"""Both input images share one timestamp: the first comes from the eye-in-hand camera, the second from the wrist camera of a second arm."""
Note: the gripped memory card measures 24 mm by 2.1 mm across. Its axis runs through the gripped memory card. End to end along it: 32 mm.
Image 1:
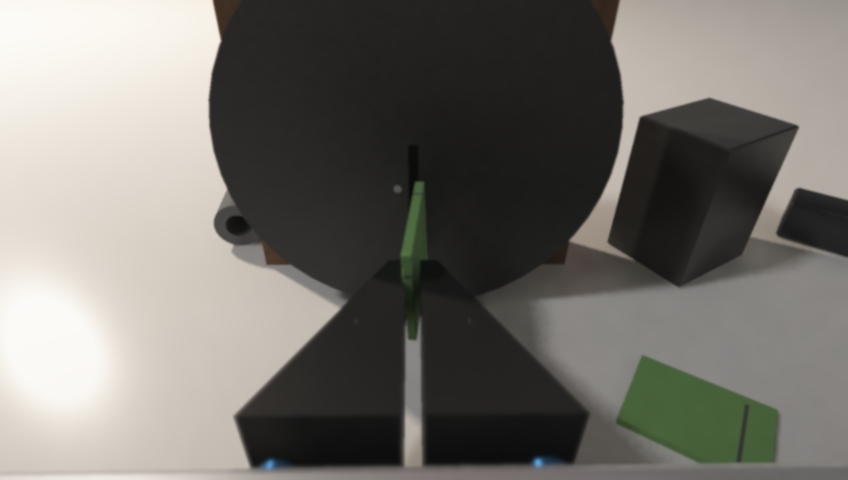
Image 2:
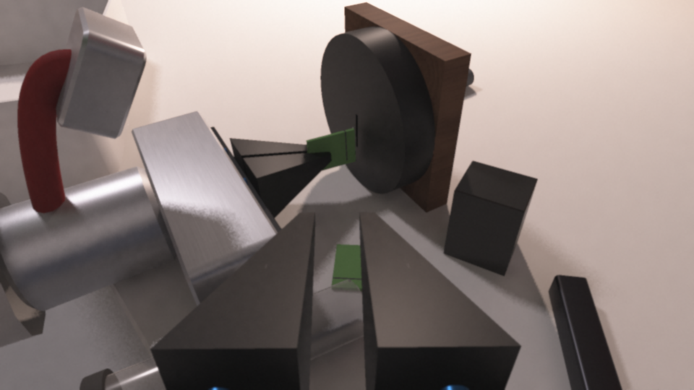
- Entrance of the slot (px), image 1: [413, 188]
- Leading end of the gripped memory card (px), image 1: [421, 221]
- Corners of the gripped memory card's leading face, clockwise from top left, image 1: [415, 181], [423, 181], [427, 257], [419, 257]
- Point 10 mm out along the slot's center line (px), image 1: [413, 208]
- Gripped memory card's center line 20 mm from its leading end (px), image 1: [414, 266]
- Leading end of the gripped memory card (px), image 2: [354, 145]
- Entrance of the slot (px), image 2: [356, 131]
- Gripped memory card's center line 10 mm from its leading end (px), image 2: [340, 148]
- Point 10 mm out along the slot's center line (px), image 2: [343, 135]
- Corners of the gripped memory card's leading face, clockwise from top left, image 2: [353, 128], [354, 129], [356, 161], [354, 159]
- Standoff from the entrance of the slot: 3 mm
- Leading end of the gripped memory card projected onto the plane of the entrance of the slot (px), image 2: [358, 143]
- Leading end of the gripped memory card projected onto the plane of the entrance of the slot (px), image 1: [421, 215]

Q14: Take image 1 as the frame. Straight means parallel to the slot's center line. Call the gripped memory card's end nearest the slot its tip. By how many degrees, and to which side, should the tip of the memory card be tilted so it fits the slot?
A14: 6° to the left

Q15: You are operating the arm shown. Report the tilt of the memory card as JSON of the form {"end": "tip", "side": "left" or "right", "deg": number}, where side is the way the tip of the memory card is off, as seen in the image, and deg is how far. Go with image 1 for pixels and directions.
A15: {"end": "tip", "side": "right", "deg": 6}

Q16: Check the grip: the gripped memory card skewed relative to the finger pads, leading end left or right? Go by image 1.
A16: Right

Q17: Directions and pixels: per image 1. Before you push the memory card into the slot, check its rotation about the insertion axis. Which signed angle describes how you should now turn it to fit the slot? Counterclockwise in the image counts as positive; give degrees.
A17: -3°

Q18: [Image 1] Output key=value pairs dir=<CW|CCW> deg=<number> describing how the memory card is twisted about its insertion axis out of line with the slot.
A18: dir=CCW deg=3

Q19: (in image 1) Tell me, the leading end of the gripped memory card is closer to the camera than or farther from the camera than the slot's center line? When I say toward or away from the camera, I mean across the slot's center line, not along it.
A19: Farther

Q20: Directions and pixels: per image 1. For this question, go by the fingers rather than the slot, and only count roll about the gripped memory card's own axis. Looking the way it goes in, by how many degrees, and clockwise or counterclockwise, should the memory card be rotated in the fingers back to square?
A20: It should be rotated 3° clockwise back to square.

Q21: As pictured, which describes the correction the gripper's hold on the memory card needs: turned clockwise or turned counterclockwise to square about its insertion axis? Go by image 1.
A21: It needs to be turned clockwise.

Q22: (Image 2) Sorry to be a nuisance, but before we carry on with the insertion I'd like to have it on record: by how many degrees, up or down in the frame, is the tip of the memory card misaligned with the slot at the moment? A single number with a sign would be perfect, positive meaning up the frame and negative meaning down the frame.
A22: -3°
